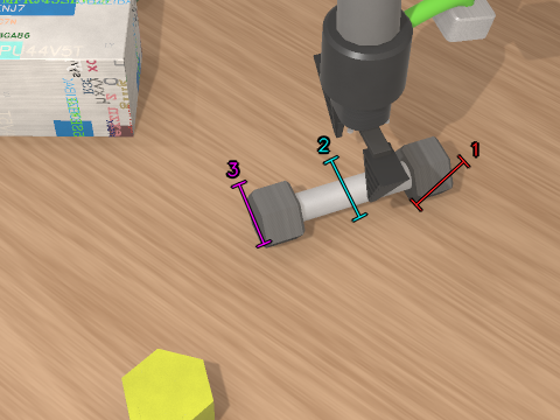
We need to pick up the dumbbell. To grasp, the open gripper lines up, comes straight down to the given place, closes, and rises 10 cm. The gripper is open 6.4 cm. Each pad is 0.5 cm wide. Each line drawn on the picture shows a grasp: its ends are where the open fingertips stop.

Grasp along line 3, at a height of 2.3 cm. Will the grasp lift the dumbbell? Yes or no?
No
